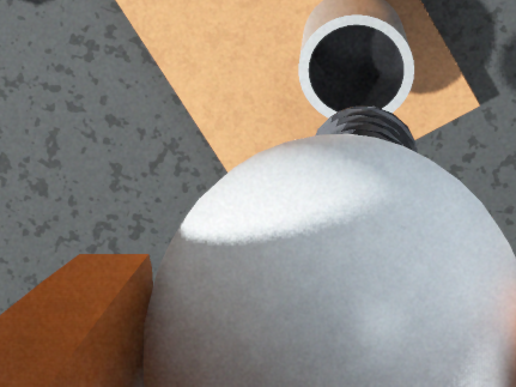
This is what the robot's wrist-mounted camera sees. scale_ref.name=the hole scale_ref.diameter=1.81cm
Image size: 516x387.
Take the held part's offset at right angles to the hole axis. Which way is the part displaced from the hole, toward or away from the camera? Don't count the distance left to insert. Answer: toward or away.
away
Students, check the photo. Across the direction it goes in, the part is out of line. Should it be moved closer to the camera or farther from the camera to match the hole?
Closer
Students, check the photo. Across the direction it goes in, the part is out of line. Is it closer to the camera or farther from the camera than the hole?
Farther
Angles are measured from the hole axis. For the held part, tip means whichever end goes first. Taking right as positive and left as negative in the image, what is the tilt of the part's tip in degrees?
6°
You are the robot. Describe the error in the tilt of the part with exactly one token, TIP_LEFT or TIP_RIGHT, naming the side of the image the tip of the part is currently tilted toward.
TIP_RIGHT
